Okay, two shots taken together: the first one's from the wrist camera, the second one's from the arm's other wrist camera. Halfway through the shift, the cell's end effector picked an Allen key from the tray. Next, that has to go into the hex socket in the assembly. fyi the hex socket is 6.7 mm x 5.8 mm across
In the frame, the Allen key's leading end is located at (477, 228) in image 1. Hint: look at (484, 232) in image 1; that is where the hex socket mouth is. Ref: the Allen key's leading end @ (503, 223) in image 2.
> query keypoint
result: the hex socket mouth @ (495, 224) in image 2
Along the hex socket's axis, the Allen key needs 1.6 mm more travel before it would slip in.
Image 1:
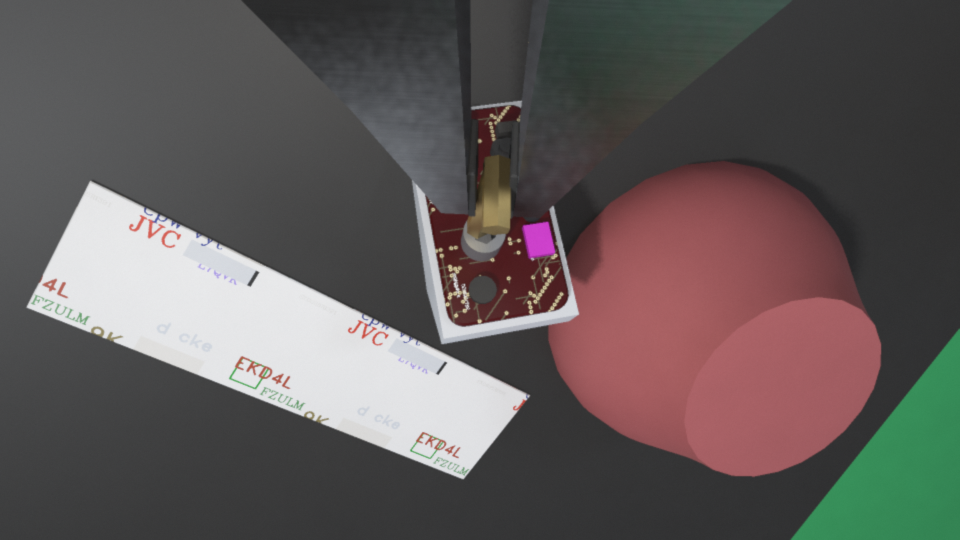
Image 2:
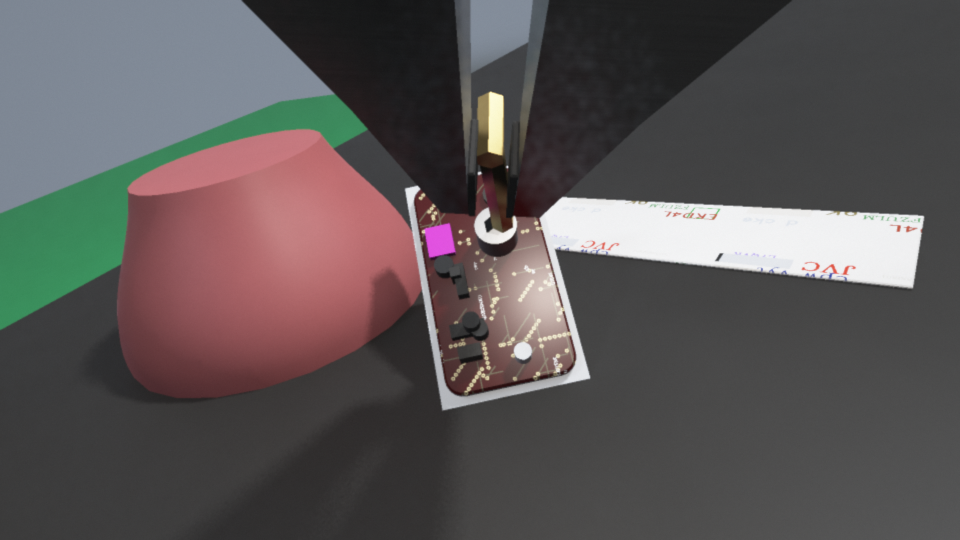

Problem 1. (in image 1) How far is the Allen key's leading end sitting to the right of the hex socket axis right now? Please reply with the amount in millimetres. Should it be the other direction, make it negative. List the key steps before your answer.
Tip at (477, 228), hex socket at (484, 232)
Gap along the axis ≈ 1.6 mm
Pushed straight in, it lands at (476, 230)
Its miss has a component of 8.3 px left
Scale that way ≈ 3.72 px/mm
Offset = 8.3 / 3.72 = 2.2 mm
So: -2.2
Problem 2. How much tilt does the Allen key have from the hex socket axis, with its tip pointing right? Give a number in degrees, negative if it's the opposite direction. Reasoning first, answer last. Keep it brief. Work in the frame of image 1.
Tip at (477, 228)
30 mm back along its center line: (493, 184)
If it were straight, that would be at (490, 184)
The difference has a component of 2.1 px right
At about 4.58 px/mm, that's 2.1 / 4.58 = 0.5 mm
Its back end leans asin(0.5 / 30) = 1° that way, so its tip points left
So: -1
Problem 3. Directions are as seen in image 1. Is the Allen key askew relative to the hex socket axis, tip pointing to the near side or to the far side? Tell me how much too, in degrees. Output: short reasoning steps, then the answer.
If it were straight, the Allen key would be seen about 19° from end-on
It's seen about 20° from end-on
Its back end leans 20 - 19 = 1° to the far side, so its tip points to the near side
So: Near side, 1°
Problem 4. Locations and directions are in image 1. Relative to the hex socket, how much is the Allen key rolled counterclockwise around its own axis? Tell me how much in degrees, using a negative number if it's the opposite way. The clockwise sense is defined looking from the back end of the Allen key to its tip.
-12
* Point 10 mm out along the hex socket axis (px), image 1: (488, 220)
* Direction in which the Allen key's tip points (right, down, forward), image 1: [-0.12, 0.25, 0.96]
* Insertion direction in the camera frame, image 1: [-0.11, 0.25, 0.96]
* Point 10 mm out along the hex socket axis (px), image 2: (492, 206)
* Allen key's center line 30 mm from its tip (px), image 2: (492, 160)
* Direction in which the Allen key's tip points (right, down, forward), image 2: [0.11, 0.39, 0.91]
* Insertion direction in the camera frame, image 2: [0.10, 0.40, 0.91]
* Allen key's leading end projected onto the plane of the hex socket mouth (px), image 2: (503, 226)
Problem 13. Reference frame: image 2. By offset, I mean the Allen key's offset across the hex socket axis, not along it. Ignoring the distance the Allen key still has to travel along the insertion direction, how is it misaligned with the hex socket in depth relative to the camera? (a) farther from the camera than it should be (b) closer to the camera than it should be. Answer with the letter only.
b
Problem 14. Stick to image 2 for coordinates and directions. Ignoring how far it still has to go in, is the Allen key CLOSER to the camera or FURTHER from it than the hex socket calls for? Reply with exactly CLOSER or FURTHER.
CLOSER
